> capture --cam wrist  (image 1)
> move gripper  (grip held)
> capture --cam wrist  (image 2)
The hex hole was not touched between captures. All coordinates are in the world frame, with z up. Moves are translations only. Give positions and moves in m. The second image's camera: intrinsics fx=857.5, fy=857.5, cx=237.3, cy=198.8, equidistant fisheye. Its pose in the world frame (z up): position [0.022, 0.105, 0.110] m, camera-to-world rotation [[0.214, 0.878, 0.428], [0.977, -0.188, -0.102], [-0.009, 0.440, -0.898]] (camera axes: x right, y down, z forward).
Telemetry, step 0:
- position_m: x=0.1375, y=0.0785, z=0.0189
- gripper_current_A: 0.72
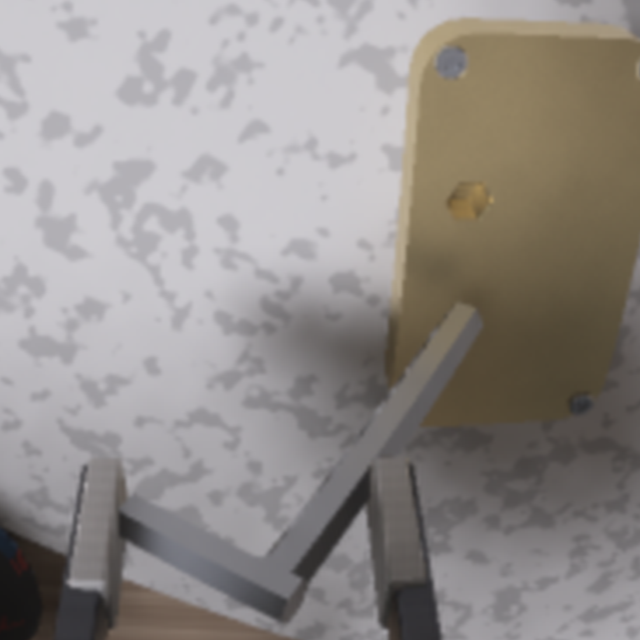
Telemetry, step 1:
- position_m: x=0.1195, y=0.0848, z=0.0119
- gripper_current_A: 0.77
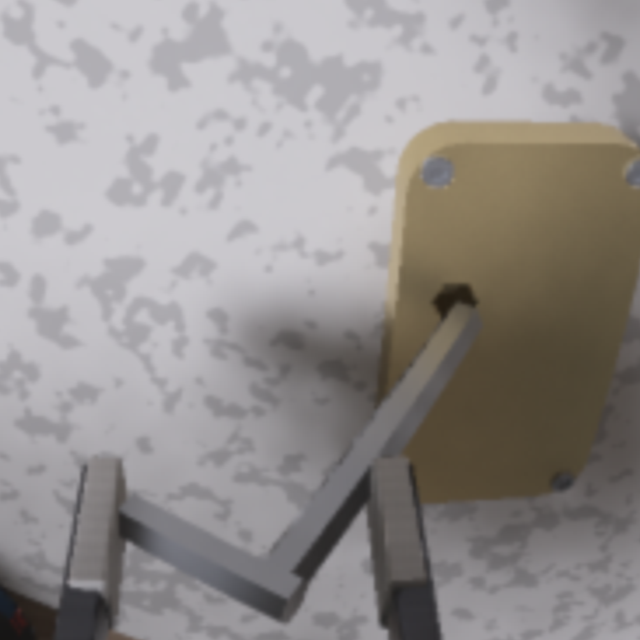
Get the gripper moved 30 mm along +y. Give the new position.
x=0.1195, y=0.1148, z=0.0119
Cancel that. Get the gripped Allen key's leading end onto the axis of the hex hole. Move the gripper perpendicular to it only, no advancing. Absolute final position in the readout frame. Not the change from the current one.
x=0.1167, y=0.0832, z=0.0119
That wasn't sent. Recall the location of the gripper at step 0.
x=0.1375, y=0.0785, z=0.0189
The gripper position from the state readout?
x=0.1195, y=0.0848, z=0.0119
